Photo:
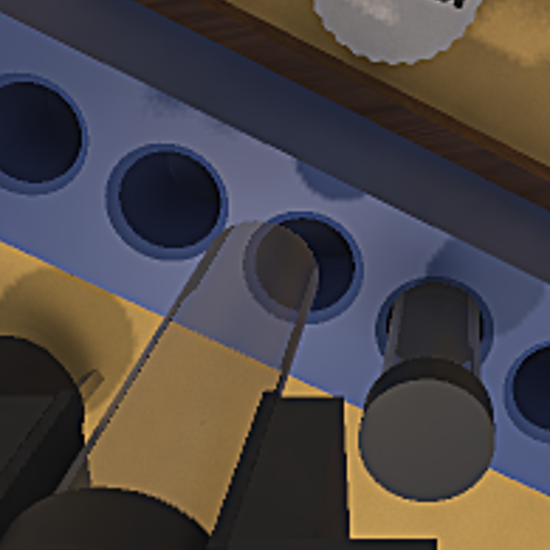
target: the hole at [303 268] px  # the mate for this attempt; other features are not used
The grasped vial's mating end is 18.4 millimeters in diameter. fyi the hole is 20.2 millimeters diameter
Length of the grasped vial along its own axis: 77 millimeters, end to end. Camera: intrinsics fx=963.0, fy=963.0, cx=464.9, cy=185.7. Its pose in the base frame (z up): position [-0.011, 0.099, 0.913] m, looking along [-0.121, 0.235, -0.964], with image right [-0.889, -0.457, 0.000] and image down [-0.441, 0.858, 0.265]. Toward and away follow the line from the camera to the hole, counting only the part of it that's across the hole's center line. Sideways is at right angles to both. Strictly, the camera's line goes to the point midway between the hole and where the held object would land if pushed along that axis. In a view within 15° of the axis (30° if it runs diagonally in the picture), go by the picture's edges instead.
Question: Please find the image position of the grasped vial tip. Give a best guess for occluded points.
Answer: (262, 271)
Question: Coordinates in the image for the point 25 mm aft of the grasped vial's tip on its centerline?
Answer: (225, 348)
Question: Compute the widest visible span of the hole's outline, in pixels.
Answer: 102
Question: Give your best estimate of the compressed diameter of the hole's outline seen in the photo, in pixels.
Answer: 94
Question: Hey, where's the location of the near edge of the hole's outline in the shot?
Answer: (325, 226)
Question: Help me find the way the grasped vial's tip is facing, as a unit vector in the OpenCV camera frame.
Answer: [0.00, -0.34, 0.94]
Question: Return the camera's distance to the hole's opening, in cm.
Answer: 19.6 cm
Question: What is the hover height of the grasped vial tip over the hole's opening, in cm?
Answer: 3.54
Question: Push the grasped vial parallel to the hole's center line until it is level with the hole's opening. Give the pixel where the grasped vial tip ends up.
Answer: (298, 208)
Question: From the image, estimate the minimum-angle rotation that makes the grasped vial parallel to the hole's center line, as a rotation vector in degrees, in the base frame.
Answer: [4, 2, 0]
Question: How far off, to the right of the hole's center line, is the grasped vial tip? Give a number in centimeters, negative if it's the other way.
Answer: -0.63
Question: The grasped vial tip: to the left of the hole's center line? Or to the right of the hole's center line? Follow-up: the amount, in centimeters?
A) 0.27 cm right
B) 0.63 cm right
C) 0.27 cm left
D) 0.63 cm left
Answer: D
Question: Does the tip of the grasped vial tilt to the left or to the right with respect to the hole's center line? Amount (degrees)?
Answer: 2.1° left
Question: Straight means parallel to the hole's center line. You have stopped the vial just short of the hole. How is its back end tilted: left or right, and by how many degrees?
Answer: Right, 2.1°
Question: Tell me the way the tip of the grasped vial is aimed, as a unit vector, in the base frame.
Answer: [0.04, -0.07, -1.00]
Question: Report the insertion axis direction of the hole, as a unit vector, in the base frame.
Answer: [0.00, 0.00, -1.00]
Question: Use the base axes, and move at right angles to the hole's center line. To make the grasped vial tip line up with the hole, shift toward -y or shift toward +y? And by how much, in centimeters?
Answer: 1.11 cm +y
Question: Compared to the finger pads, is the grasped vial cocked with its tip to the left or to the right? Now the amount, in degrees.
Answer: 0.0°
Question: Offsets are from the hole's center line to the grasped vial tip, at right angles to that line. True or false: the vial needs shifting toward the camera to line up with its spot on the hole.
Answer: False
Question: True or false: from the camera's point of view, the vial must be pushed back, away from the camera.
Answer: True
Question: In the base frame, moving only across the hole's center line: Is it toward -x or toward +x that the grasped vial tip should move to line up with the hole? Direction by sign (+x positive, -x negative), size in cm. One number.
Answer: -0.61
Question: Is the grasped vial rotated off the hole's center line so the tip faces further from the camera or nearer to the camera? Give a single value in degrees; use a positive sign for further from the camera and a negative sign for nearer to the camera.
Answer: -4.0
